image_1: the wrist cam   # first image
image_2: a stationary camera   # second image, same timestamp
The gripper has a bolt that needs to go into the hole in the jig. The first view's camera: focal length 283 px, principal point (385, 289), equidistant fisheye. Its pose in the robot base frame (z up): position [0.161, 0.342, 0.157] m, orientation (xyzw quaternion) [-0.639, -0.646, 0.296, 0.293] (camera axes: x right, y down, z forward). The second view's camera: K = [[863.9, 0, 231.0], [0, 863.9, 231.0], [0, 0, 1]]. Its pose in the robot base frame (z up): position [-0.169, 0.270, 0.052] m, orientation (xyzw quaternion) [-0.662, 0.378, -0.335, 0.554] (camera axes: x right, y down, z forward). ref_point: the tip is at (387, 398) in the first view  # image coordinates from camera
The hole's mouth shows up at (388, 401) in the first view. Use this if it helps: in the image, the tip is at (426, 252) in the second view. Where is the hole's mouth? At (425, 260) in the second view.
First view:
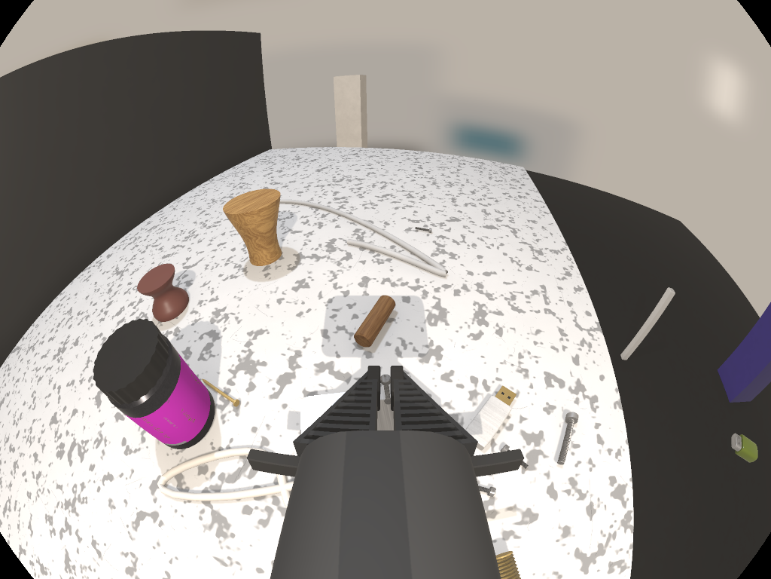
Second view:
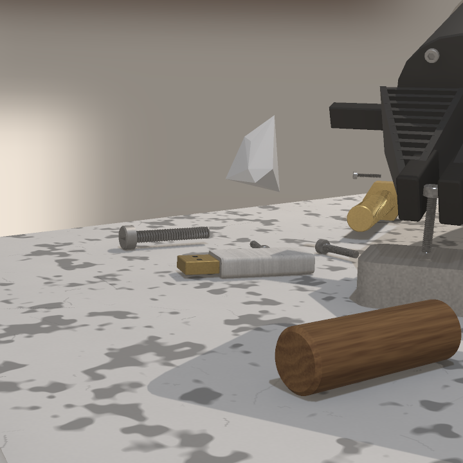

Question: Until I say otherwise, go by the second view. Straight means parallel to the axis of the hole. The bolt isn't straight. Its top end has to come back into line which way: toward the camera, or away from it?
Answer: away

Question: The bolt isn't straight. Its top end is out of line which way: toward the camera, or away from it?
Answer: toward

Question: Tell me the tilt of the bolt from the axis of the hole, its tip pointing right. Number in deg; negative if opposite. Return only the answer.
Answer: -3

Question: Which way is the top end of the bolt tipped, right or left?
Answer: It's tipped right.
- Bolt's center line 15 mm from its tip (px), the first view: (386, 383)
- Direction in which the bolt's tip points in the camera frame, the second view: [-0.05, 0.96, 0.27]
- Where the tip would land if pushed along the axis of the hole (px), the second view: (425, 260)
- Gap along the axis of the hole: 2.7 mm
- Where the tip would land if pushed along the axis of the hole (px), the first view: (387, 400)
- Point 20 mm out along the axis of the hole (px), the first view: (388, 384)

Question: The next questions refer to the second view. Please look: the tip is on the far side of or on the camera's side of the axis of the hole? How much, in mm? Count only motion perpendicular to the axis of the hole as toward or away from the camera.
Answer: 0.7 mm to the camera's side

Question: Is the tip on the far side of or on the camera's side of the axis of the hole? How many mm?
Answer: 0.7 mm to the camera's side
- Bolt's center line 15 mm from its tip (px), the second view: (431, 203)
